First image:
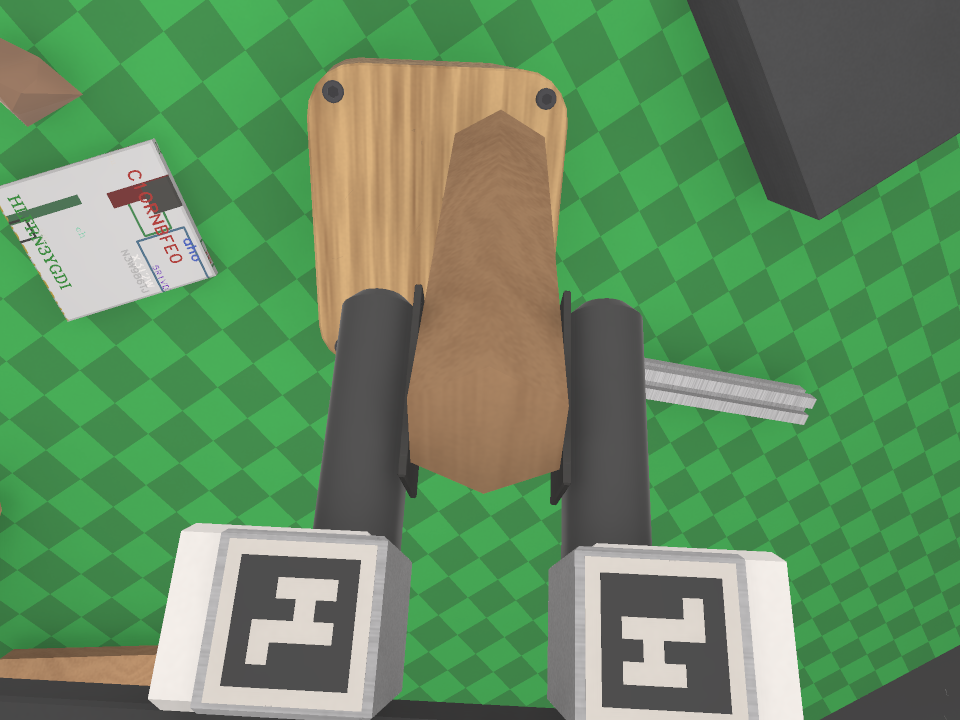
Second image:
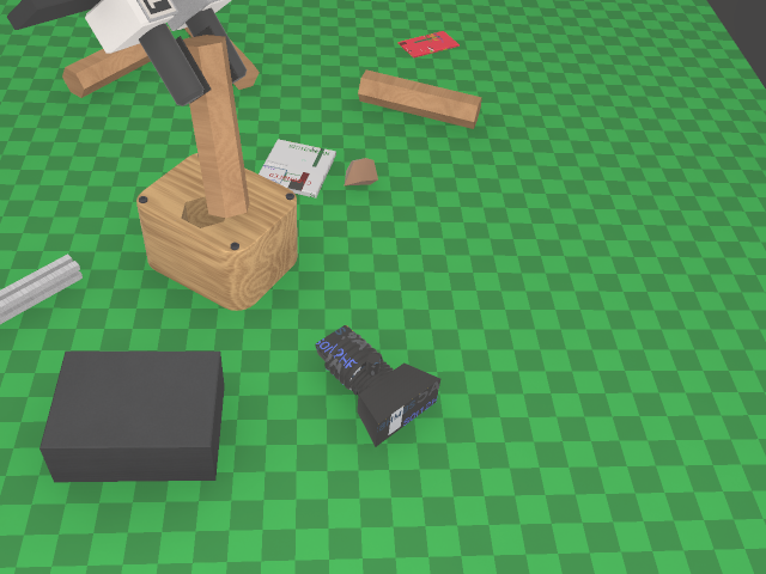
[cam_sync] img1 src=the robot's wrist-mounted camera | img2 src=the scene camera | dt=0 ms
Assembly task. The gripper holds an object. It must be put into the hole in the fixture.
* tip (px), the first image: (498, 160)
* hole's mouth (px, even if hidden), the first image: (487, 225)
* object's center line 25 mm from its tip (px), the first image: (496, 218)
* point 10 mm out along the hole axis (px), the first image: (495, 236)
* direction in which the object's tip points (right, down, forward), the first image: [0.04, -0.63, 0.77]
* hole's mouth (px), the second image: (204, 211)
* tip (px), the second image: (229, 208)
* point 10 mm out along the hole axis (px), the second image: (202, 195)
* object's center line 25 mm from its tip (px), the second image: (221, 158)
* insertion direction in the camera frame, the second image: [-0.07, 0.68, 0.73]
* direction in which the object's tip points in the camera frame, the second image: [0.05, 0.86, 0.51]
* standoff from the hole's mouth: 10 mm
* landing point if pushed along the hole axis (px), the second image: (230, 224)
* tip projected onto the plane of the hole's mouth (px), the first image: (490, 153)
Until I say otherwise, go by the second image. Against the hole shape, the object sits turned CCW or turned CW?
CCW
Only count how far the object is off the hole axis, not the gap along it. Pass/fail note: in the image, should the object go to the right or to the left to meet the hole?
To the left
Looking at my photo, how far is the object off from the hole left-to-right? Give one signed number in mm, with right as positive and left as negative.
+12 mm
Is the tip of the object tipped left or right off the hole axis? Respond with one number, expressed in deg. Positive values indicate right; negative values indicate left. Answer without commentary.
3
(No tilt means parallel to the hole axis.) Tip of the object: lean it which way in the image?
Left
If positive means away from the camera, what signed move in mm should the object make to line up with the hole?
+11 mm
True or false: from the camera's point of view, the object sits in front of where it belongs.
True
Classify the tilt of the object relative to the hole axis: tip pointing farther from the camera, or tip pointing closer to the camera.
closer
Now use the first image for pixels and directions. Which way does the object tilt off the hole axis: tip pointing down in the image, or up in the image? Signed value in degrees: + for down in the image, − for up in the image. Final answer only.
-14
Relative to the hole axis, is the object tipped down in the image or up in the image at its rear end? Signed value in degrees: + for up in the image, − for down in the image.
-14
